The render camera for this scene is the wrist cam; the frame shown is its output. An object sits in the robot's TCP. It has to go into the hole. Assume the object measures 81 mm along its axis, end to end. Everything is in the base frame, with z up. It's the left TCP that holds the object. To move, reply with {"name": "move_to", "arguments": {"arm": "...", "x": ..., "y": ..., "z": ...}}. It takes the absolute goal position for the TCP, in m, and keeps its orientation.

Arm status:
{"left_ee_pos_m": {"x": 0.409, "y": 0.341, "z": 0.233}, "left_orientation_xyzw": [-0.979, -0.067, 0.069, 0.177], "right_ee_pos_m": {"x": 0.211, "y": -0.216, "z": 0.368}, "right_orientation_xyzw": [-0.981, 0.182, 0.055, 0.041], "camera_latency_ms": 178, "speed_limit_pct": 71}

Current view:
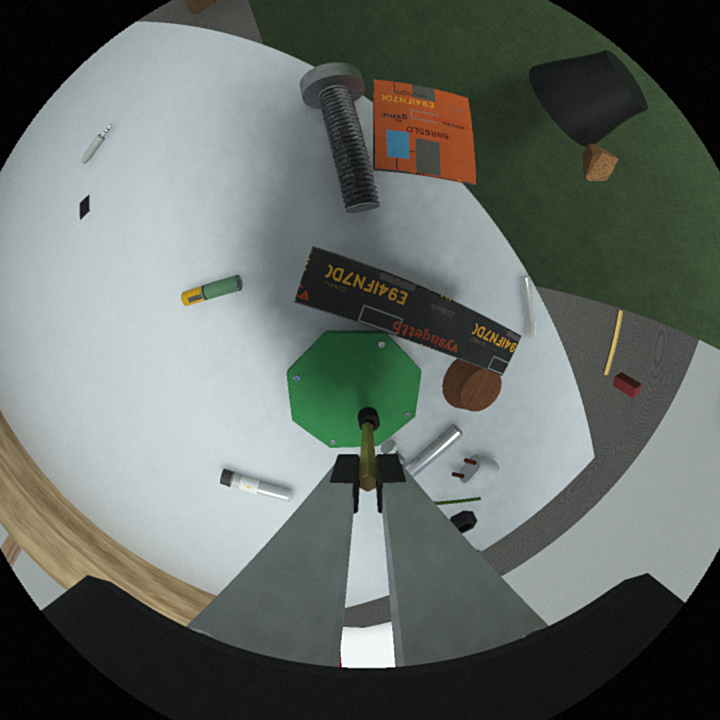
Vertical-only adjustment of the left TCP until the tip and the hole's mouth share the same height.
{"name": "move_to", "arguments": {"arm": "left", "x": 0.409, "y": 0.341, "z": 0.230}}
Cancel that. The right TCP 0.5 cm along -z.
{"name": "move_to", "arguments": {"arm": "right", "x": 0.211, "y": -0.216, "z": 0.363}}
